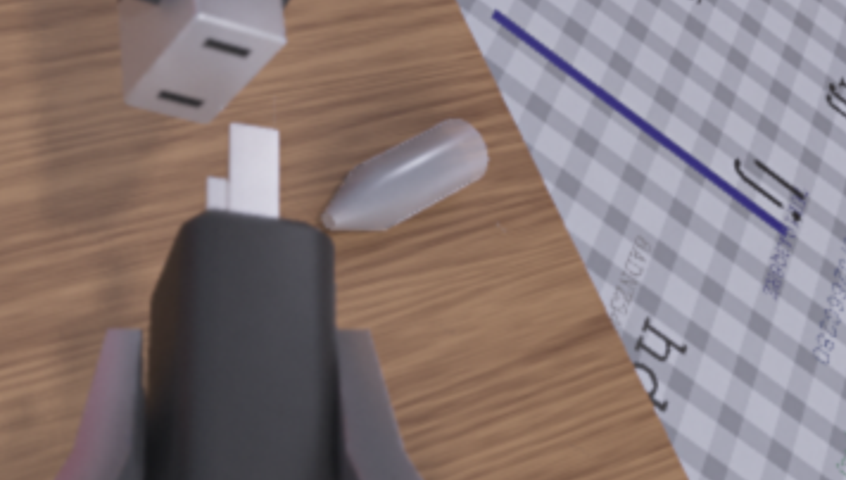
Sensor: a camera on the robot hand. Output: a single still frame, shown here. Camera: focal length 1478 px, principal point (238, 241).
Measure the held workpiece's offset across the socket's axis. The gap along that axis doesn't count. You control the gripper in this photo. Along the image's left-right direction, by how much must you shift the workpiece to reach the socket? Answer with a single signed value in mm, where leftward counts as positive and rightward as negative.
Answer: +4 mm
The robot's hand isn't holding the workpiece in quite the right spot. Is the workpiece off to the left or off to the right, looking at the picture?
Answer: It's off to the right.
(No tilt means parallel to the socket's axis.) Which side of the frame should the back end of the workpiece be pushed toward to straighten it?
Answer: Right
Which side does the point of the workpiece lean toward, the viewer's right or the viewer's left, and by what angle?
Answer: The viewer's right, 5°
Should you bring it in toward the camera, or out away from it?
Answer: In toward the camera
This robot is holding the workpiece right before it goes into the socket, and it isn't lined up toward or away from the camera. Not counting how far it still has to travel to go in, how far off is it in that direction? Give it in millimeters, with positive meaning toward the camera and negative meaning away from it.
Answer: -6 mm
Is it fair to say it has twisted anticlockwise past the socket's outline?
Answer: Yes
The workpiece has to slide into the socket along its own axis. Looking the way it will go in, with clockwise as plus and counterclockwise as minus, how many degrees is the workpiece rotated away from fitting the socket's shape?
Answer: -16°
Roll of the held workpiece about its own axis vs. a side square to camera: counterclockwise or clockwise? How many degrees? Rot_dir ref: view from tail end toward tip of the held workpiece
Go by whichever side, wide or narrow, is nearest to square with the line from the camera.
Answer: clockwise, 14°
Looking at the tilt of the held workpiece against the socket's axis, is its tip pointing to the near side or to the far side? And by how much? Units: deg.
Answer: far side, 4°
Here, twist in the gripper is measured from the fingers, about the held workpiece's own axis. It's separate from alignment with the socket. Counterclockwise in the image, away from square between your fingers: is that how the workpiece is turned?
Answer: No
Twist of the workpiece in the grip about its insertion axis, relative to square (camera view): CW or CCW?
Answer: CW
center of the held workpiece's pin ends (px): (240, 155)
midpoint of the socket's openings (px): (203, 74)
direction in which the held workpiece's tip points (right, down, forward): [0.01, -0.85, 0.53]
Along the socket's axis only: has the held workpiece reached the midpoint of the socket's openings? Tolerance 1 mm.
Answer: no
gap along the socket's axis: 10 mm
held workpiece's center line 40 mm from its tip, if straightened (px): (269, 436)
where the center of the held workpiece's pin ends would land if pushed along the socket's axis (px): (234, 96)
